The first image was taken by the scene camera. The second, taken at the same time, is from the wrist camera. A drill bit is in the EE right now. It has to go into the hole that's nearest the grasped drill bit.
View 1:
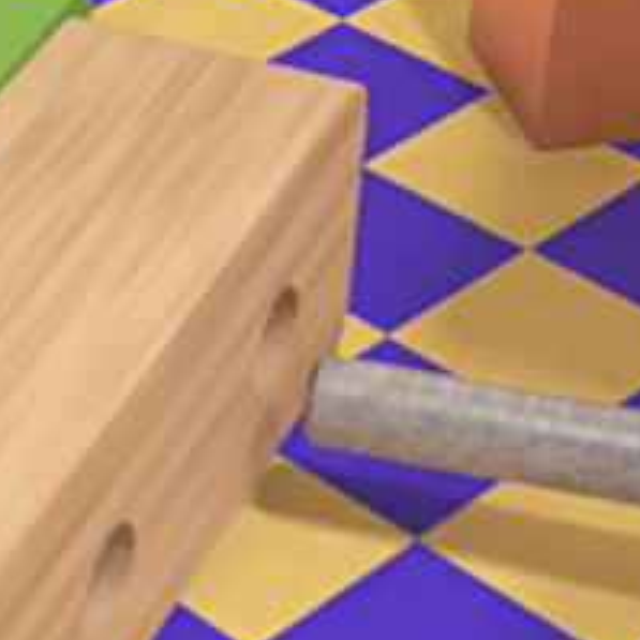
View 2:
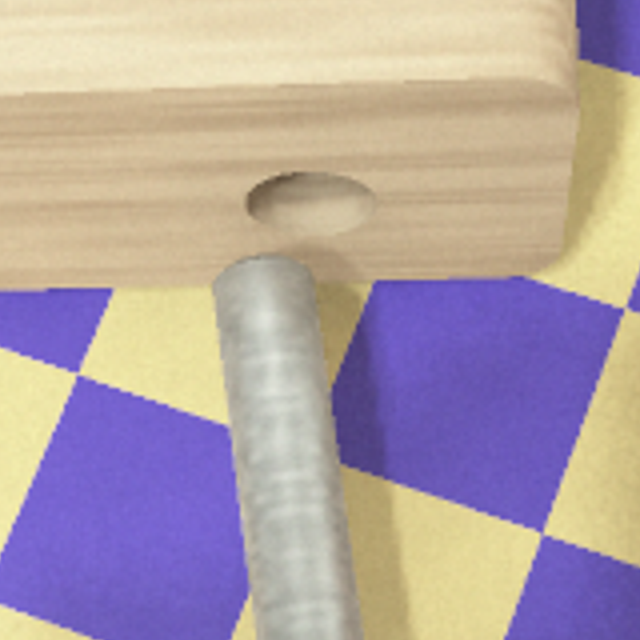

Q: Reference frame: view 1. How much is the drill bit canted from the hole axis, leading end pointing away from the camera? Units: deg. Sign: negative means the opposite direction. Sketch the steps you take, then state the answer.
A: If it were straight, the drill bit would be seen about 76° from end-on
It's seen about 82° from end-on
Its tail end leans 82 - 76 = 6° away from the camera, so its leading end points towards the camera
Answer: -6
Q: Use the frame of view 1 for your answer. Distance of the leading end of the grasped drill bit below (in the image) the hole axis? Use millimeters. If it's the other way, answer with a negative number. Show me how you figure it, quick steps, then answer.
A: Leading end at [310, 397], hole at [276, 340]
Gap along the axis ≈ 4.5 mm
Pushed straight in, it lands at [257, 382]
Its miss has a component of 45.0 px down in the image
Scale that way ≈ 12.22 px/mm
Offset = 45.0 / 12.22 = 3.7 mm
Answer: 3.7
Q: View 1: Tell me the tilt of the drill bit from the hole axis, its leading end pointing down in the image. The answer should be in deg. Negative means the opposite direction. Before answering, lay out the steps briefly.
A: Leading end at [310, 397]
20 mm back along its center line: [564, 444]
If it were straight, that would be at [556, 468]
The difference has a component of 25.3 px up in the image
At about 12.81 px/mm, that's 25.3 / 12.81 = 2.0 mm
Its tail end leans asin(2.0 / 20) = 6° that way, so its leading end points down in the image
Answer: 6
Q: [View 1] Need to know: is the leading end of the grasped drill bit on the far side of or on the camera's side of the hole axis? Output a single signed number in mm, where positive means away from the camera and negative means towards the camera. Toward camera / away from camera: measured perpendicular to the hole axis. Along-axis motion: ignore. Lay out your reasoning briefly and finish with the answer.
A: View 1: leading end at [310, 397], hole at [276, 340]
View 2: leading end at [261, 273], hole at [311, 204]
Let g be the gap along the axis, d the offset away from view 1's camera, and s the offset downward in view 1
s ≈ 3.7 mm
In view 1 it looks 3.9 mm out along the axis: 0.97 g + 0.26 d = 3.9
In view 2 it looks -3.6 mm across the axis (right is positive): 0.84 d - 0.55 s = -3.6
Solving: g = 4.5 mm, d = -1.9 mm
Answer: -1.9
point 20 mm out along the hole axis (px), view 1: [516, 408]
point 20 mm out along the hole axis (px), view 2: [309, 466]
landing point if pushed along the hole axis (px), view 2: [262, 216]
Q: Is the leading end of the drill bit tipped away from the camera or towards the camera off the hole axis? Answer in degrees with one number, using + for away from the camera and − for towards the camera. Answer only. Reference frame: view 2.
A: 2
